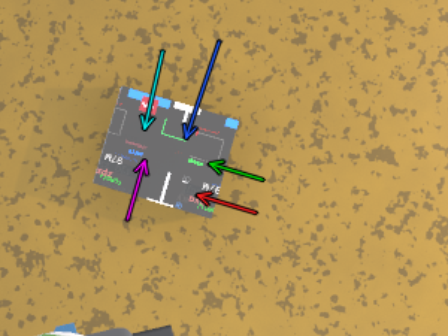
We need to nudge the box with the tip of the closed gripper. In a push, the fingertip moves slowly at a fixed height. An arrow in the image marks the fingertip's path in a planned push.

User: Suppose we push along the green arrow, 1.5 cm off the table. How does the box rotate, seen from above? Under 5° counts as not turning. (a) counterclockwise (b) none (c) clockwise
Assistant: b
